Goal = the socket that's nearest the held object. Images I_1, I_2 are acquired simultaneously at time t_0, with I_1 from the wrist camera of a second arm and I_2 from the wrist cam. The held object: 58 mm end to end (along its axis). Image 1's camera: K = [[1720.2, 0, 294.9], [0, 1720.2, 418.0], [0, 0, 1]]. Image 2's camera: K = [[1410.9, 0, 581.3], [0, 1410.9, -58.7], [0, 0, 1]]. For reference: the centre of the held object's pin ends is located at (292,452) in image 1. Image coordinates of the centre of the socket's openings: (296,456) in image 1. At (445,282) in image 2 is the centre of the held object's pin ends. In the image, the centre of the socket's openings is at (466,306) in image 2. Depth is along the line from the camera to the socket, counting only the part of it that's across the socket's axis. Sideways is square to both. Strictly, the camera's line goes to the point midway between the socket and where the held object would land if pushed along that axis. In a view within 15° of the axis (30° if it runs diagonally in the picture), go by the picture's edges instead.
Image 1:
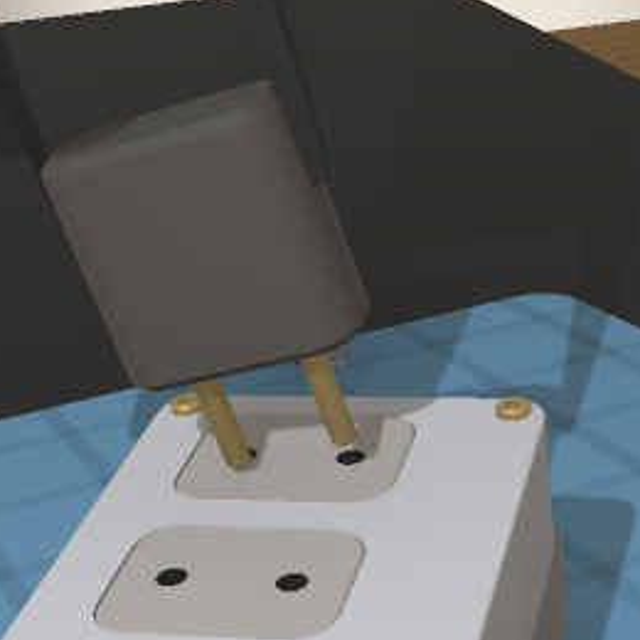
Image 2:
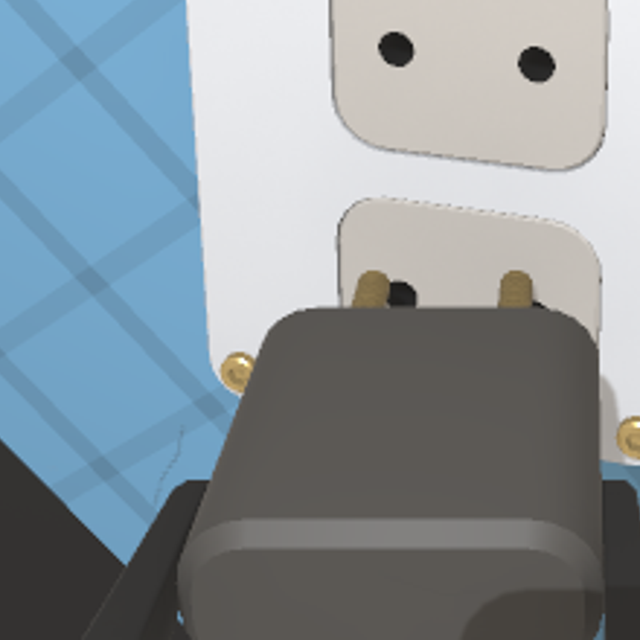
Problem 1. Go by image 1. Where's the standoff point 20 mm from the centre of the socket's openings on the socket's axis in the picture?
(280,349)

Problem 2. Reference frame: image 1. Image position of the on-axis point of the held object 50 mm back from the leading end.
(179,173)

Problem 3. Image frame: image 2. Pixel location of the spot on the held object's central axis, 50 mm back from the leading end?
(399,547)

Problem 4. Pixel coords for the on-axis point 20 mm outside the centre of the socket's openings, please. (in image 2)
(417,391)

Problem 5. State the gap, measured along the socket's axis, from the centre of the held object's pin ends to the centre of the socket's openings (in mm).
4.2 mm

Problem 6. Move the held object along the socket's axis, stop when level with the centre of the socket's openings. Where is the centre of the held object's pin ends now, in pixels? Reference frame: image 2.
(455,266)

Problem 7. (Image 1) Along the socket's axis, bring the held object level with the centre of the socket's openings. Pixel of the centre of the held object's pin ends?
(295,474)

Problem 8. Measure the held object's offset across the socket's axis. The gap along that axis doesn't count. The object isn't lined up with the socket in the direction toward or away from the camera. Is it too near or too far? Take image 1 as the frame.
Too near

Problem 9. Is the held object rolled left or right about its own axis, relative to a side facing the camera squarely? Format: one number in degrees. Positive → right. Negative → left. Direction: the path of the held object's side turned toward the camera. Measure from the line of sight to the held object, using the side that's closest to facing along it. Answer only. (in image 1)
-24

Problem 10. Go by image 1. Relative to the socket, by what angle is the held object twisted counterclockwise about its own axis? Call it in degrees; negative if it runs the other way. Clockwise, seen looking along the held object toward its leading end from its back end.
1

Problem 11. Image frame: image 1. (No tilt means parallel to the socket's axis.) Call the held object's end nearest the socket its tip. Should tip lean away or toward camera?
away

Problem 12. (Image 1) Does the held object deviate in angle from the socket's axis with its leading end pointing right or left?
right

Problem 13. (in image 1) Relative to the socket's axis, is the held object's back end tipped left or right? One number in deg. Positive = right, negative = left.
-12
